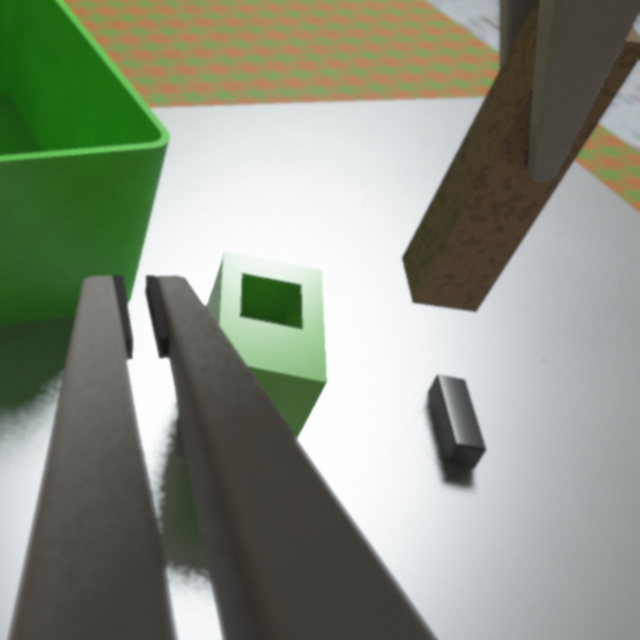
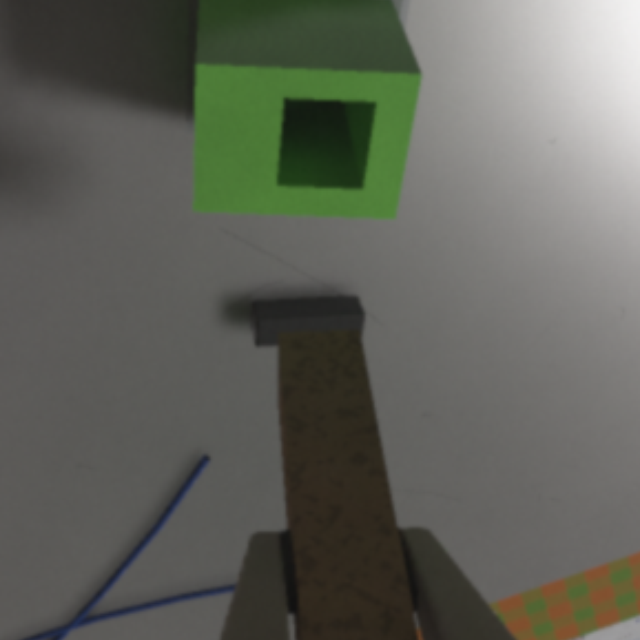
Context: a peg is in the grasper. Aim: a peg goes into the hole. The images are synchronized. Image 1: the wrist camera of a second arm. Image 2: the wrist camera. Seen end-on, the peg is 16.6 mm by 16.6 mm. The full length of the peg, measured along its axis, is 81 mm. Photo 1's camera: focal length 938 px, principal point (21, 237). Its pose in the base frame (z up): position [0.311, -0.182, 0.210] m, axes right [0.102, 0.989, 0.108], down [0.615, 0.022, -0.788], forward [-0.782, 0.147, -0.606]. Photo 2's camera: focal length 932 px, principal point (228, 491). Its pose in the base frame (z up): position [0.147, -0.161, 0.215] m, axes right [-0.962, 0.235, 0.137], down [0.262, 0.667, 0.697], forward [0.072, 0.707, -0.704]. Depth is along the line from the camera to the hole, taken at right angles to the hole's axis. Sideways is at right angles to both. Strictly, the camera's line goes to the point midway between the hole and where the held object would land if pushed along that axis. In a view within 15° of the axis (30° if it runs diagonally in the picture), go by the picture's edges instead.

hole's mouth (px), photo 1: (271, 300)
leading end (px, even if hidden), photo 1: (436, 286)
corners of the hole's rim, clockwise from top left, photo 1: (241, 272), (302, 284), (303, 329), (239, 317)
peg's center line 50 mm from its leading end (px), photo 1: (522, 138)
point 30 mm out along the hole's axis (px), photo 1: (303, 222)
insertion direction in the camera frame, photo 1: [-0.08, 0.70, 0.71]
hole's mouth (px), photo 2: (324, 145)
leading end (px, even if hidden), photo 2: (317, 362)
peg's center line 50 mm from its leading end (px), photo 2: (339, 537)
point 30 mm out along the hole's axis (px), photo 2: (339, 222)
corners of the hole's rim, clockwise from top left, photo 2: (283, 97), (376, 101), (363, 189), (276, 186)
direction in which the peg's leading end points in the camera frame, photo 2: [-0.01, -0.70, 0.72]
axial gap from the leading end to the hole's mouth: 1.6 cm
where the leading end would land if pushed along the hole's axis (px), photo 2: (312, 319)
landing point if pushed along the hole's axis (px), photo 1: (414, 324)

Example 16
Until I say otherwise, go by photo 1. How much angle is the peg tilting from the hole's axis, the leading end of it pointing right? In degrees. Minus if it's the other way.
0

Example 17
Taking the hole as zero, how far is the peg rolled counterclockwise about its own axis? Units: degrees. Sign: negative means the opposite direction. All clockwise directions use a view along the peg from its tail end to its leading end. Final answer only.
+4

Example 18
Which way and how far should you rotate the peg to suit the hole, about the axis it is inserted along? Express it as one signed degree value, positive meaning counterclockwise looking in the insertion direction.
-4°

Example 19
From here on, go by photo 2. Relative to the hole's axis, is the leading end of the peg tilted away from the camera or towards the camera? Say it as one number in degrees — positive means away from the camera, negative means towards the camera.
0

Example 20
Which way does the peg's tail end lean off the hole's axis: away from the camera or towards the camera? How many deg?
0°
